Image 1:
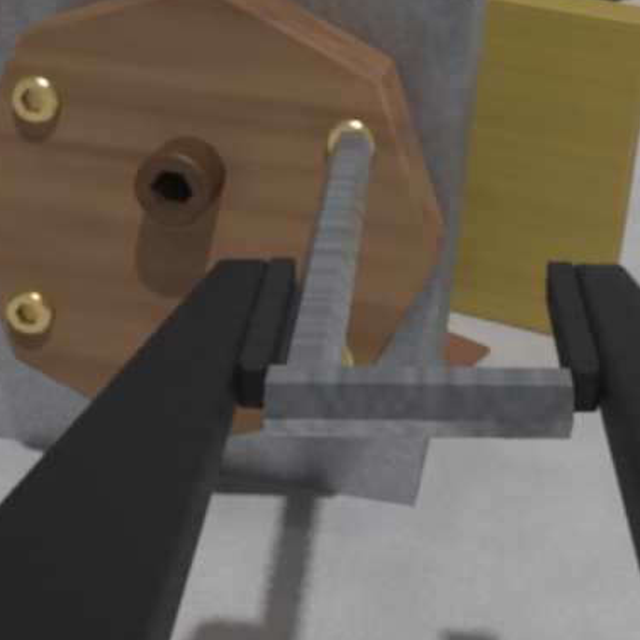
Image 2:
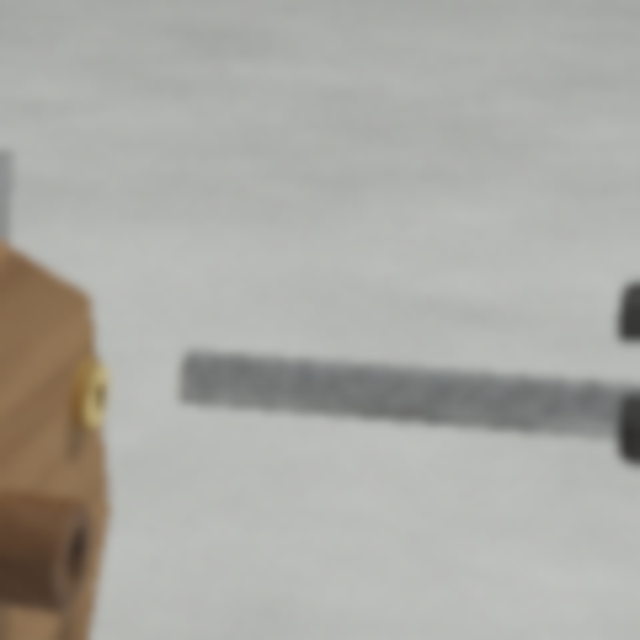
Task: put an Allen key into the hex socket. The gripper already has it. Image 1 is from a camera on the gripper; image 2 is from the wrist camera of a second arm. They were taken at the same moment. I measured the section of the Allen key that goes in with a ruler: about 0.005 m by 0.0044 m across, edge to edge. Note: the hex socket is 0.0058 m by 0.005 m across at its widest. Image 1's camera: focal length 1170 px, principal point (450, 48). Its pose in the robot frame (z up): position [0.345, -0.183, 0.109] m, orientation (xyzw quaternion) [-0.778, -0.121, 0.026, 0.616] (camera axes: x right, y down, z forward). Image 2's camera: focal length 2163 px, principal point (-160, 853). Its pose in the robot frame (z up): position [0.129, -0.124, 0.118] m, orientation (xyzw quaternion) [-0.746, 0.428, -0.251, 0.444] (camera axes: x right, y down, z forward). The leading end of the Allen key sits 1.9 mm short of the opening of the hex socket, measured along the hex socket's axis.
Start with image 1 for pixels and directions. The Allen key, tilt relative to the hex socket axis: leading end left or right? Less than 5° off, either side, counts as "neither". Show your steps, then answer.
Leading end at (352, 148)
50 mm back along its center line: (310, 355)
If it were straight, that would be at (232, 344)
The difference has a component of 77.1 px right
At about 12.36 px/mm, that's 77.1 / 12.36 = 6.2 mm
Its tail end leans asin(6.2 / 50) = 7° that way, so its leading end points left
So: Left
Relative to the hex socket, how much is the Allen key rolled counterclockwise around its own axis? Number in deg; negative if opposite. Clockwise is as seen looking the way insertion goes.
5
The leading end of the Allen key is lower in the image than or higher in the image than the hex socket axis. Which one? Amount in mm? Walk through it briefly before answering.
Leading end at (352, 148), hex socket at (170, 190)
Gap along the axis ≈ 1.9 mm
Pushed straight in, it lands at (354, 143)
Its miss has a component of 53.9 px up in the image
Scale that way ≈ 7.67 px/mm
Offset = 53.9 / 7.67 = 7.0 mm
So: Higher, 7.0 mm
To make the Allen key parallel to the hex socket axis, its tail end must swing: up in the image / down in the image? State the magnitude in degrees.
Up, 1°
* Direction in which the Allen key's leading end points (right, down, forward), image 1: [-0.02, -0.25, 0.97]
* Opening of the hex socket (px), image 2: (76, 558)
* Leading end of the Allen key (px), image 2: (181, 376)
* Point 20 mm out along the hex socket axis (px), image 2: (313, 593)
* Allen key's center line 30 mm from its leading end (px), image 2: (528, 404)
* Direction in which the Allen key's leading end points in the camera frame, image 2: [-0.96, -0.13, 0.25]
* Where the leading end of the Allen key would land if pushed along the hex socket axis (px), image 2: (161, 374)
